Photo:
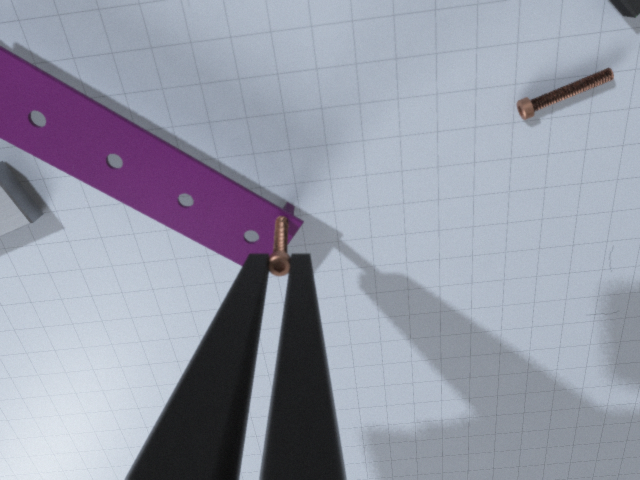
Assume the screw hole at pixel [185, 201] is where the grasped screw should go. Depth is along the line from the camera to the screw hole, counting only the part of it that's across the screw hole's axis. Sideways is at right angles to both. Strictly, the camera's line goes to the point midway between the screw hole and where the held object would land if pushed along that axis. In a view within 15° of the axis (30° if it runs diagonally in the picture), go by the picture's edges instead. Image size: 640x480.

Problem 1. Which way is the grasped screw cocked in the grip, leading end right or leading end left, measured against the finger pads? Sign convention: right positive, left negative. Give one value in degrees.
-3
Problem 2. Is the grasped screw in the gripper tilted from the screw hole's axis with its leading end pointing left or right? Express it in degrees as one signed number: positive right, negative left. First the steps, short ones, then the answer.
Leading end at (281, 221)
20 mm back along its center line: (280, 254)
If it were straight, that would be at (276, 254)
The difference has a component of 3.2 px right
At about 3.71 px/mm, that's 3.2 / 3.71 = 0.9 mm
Its rear end leans asin(0.9 / 20) = 3° that way, so its leading end points left
=> -3
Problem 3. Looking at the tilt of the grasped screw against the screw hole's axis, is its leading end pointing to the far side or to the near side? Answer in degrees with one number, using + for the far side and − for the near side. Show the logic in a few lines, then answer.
If it were straight, the grasped screw would be seen about 27° from end-on
It's seen about 26° from end-on
Its rear end leans 27 - 26 = 1° to the near side, so its leading end points to the far side
=> 1
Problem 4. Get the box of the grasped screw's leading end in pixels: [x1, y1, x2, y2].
[275, 215, 288, 227]
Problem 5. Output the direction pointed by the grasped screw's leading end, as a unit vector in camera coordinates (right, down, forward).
[-0.05, -0.47, 0.88]
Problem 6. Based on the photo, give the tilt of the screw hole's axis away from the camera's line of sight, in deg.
28°
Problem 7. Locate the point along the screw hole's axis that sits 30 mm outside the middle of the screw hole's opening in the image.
(155, 250)
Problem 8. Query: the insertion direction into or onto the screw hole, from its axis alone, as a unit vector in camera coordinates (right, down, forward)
[0.00, -0.47, 0.88]
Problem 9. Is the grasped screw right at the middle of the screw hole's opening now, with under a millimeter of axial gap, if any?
yes
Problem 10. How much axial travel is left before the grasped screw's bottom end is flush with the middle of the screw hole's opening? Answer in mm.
0.2 mm
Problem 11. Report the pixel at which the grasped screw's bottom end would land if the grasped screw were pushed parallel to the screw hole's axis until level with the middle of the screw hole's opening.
(282, 221)
